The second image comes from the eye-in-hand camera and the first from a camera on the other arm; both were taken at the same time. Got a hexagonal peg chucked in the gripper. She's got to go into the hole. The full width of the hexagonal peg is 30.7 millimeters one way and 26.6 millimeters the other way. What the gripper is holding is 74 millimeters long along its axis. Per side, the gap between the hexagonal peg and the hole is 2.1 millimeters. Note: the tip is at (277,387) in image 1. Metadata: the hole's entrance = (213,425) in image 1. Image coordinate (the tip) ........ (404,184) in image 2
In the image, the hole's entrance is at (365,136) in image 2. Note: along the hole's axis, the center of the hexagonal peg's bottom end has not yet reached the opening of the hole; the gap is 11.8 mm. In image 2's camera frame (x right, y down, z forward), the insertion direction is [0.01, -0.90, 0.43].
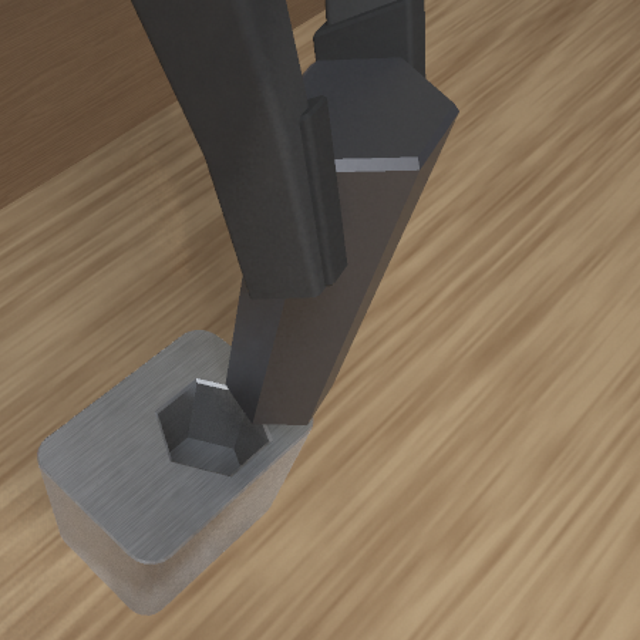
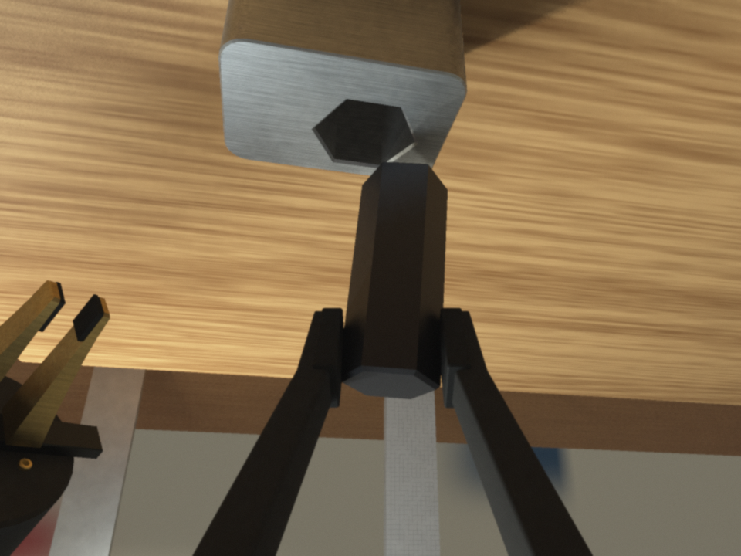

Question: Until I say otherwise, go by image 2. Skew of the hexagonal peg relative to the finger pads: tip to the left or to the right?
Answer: right
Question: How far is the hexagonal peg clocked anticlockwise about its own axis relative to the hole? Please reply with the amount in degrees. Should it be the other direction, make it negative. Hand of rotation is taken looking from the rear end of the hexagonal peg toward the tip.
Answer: 13
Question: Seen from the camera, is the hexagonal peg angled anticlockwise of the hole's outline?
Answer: Yes
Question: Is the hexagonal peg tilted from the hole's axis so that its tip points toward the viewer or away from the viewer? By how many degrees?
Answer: 1 degree away
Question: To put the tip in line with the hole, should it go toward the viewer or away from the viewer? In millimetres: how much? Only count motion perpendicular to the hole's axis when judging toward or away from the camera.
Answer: 12 mm toward
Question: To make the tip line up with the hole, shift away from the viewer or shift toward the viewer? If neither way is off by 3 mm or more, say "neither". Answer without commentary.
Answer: toward
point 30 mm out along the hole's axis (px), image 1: (229,356)
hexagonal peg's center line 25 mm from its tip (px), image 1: (296,326)
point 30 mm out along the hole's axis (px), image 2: (363,209)
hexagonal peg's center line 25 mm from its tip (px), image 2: (400,244)
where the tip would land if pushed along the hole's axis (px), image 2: (404,158)
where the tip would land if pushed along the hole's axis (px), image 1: (268,412)
